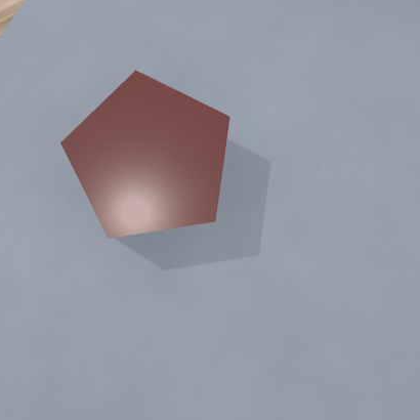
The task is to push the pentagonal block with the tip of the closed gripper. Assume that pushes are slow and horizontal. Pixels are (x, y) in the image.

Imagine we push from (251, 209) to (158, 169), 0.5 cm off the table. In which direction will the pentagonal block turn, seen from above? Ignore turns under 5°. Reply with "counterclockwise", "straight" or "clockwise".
straight
